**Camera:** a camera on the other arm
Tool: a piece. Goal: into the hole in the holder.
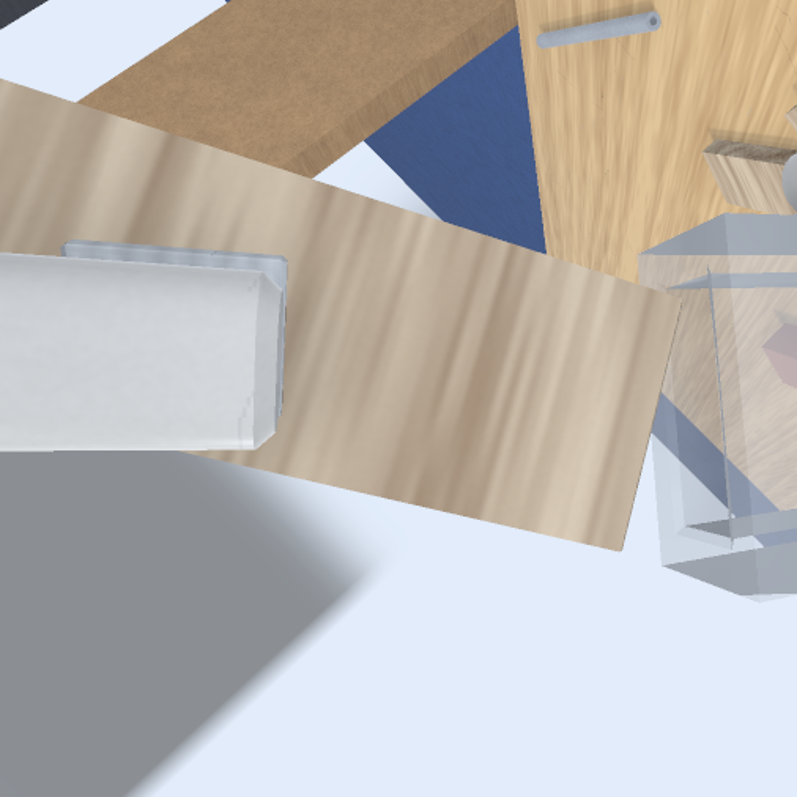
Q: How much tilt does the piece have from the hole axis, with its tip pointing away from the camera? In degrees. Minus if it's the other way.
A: -7

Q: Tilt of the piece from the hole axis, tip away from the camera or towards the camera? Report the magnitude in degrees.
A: 7° towards
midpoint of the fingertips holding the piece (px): (290, 307)
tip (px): (641, 421)

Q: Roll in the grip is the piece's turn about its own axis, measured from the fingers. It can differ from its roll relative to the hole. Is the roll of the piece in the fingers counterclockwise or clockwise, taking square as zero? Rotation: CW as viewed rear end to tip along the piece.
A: counterclockwise

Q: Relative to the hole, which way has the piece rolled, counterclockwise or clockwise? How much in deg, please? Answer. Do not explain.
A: 1° clockwise

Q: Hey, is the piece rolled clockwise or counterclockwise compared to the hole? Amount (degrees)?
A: 1° clockwise
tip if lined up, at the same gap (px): (625, 411)
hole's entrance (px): (690, 405)
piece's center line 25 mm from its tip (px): (420, 360)
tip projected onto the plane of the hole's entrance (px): (708, 415)
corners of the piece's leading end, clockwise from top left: (657, 309), (684, 299), (622, 552), (600, 539)

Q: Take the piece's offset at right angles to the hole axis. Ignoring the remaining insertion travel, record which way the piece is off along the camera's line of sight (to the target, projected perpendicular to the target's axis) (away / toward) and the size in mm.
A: Toward, 4 mm

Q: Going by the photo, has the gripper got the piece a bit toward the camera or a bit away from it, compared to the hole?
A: A bit toward the camera, 4 mm.

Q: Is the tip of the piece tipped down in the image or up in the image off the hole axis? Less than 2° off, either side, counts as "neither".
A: down

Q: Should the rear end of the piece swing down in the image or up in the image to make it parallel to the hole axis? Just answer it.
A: down
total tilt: 21°
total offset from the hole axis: 4 mm
